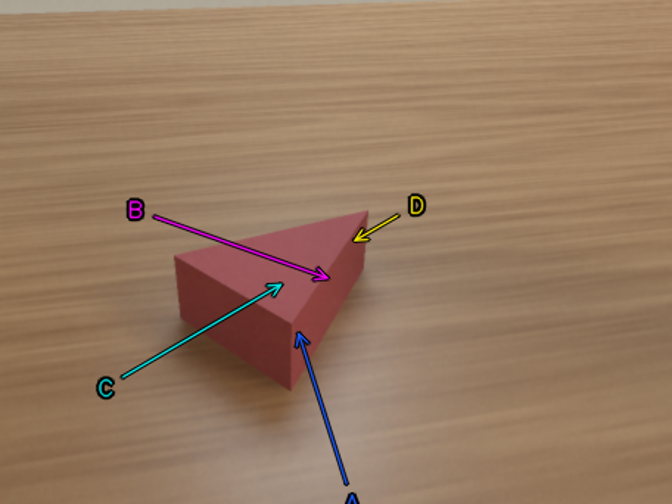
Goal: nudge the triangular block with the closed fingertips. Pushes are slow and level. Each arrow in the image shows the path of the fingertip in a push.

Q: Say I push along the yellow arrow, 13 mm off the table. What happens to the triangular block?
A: It slides along with almost no turn.
